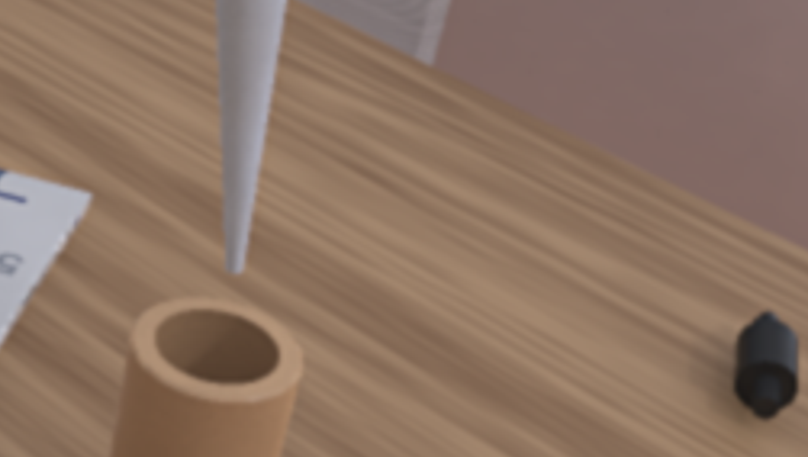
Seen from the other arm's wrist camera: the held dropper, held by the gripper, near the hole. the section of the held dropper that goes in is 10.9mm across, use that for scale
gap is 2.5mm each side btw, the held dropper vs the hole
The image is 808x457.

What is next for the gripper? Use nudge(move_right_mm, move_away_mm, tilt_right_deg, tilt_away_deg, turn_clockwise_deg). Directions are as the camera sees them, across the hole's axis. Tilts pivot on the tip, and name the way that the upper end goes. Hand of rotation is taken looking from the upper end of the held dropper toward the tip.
nudge(-0.1, -15.5, 7, 1, 0)
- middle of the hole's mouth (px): [217, 345]
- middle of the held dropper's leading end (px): [234, 269]
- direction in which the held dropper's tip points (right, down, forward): [-0.01, 0.80, 0.59]
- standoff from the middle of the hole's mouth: 0.18 cm
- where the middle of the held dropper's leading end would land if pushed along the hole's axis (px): [231, 280]
